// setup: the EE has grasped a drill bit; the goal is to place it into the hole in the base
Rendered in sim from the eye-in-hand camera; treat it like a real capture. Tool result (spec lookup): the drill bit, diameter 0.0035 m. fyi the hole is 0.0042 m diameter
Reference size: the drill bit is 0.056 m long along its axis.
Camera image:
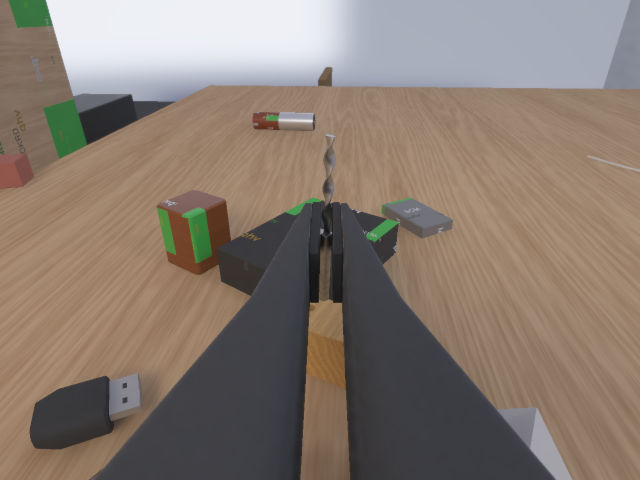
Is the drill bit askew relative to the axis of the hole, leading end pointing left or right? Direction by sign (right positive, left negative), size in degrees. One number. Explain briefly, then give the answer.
Leading end at (323, 298)
50 mm back along its center line: (329, 156)
If it were straight, that would be at (323, 156)
The difference has a component of 5.7 px right
At about 3.55 px/mm, that's 5.7 / 3.55 = 1.6 mm
Its tail end leans asin(1.6 / 50) = 2° that way, so its leading end points left
=> -2
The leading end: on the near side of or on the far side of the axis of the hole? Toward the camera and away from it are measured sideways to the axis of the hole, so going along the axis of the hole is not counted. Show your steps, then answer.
Leading end at (323, 298), hole at (309, 307)
Gap along the axis ≈ 5.6 mm
Pushed straight in, it lands at (323, 311)
Its miss has a component of 4.8 px to the near side
Scale that way ≈ 1.81 px/mm
Offset = 4.8 / 1.81 = 2.7 mm
=> Near side
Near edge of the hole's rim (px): (309, 311)
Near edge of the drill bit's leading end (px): (323, 302)
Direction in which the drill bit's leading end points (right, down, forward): [-0.03, 0.87, 0.49]
